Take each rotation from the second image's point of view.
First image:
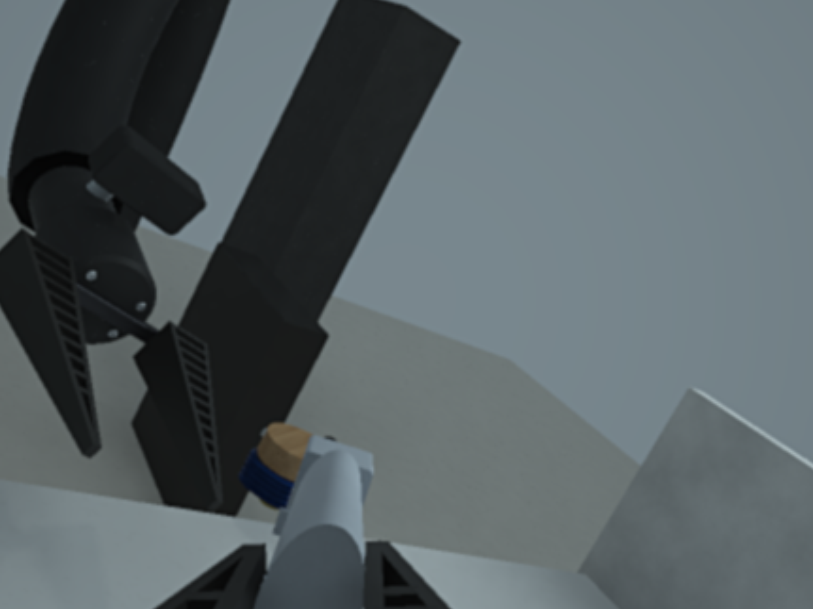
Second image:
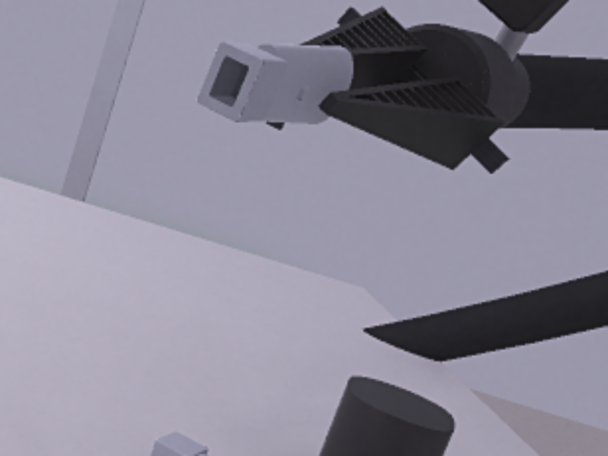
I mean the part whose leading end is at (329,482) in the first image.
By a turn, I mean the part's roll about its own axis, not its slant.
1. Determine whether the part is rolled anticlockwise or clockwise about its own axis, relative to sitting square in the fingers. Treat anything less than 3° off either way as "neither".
anticlockwise
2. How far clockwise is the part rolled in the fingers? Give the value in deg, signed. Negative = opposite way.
-19
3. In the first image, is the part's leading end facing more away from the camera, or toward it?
away
